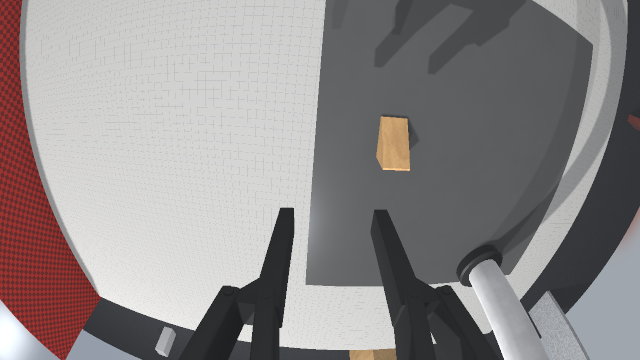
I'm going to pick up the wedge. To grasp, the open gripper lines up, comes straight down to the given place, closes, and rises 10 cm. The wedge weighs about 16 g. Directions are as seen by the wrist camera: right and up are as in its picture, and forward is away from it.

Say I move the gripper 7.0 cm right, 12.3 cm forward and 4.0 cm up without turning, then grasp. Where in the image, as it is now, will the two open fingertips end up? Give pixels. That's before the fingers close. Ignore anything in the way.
[370, 165] and [409, 167]

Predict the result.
It's held firmly, and lifts cleanly.

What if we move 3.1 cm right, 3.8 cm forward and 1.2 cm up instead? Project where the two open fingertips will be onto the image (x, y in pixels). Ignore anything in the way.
[341, 195] and [401, 196]

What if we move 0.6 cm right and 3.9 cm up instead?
[305, 153] and [382, 156]
